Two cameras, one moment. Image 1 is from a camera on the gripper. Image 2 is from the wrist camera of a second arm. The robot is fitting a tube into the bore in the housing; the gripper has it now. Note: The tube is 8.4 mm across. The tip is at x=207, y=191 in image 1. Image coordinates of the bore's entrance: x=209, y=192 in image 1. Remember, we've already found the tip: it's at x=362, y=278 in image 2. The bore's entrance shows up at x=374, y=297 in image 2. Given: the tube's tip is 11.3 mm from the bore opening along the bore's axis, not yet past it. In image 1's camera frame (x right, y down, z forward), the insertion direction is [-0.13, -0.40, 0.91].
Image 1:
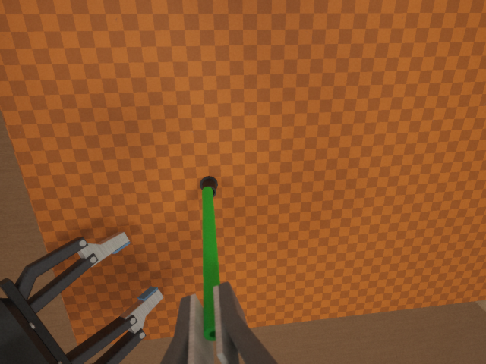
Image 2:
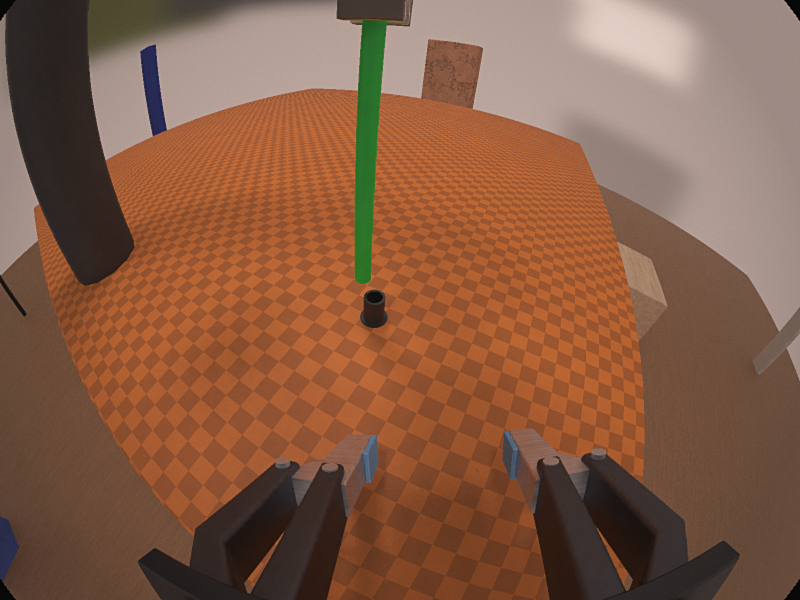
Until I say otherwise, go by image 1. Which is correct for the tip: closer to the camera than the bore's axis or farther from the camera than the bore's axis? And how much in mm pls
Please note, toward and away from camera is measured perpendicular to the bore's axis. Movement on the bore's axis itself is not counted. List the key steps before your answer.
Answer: Image 1: tip at x=207, y=191, bore at x=209, y=192
Image 2: tip at x=362, y=278, bore at x=374, y=297
Let g be the gap along the axis, d the offset away from image 1's camera, and s the offset to the right in image 1
s ≈ -1.5 mm
In image 1 it looks -1.0 mm out along the axis: 0.44 g + 0.9 d + 0.01 s = -1.0
In image 2 it looks 9.3 mm out along the axis: 0.71 g - 0.34 d + 0.62 s = 9.3
Solving: g = 11.3 mm, d = -6.6 mm
Answer: Closer, 6.6 mm
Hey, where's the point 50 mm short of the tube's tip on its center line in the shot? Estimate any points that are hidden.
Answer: x=208, y=224
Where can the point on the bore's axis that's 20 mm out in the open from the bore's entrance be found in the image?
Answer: x=210, y=203
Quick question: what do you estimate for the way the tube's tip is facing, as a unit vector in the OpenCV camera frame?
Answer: [-0.13, -0.40, 0.91]
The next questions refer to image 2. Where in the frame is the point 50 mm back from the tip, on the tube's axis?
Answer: x=364, y=189
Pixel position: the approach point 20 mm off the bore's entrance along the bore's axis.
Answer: x=375, y=268
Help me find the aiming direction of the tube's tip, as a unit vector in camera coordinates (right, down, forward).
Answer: [-0.09, 0.70, 0.71]
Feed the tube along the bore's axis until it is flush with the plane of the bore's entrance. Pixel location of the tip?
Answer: x=362, y=294
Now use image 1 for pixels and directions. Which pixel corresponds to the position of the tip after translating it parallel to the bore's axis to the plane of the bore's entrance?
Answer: x=207, y=185
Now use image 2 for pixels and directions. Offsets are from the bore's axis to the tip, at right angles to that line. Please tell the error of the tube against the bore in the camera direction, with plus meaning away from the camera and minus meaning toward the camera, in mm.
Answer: +2.0 mm
